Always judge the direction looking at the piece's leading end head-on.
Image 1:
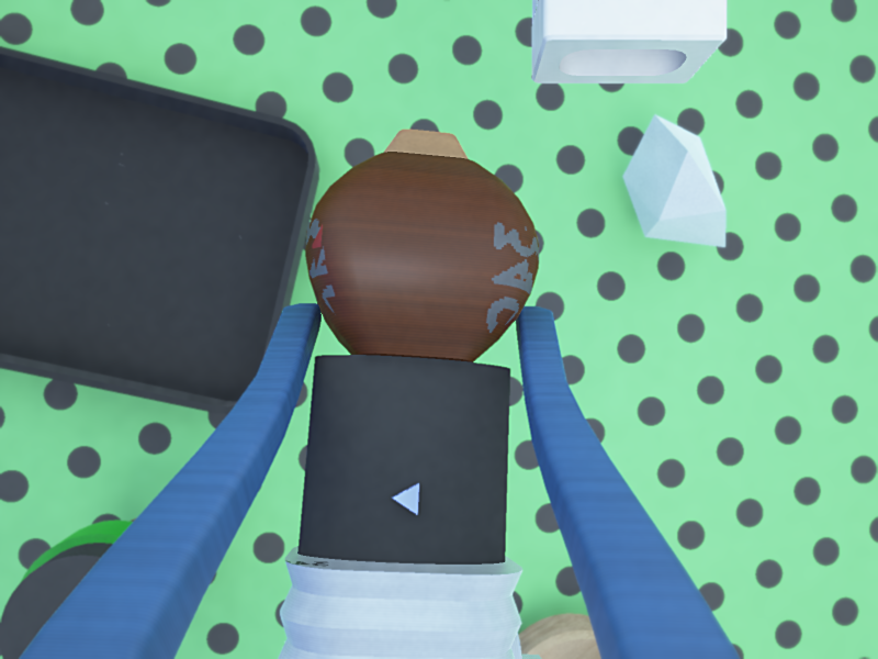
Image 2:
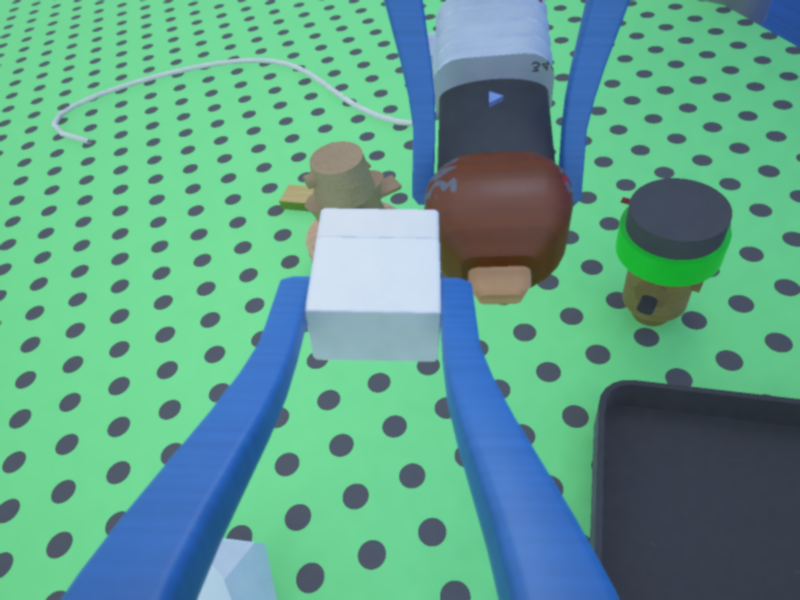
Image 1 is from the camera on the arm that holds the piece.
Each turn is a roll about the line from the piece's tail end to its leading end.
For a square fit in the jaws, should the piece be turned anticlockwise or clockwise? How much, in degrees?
Clockwise, 7°
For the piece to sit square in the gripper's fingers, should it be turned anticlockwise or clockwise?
Clockwise
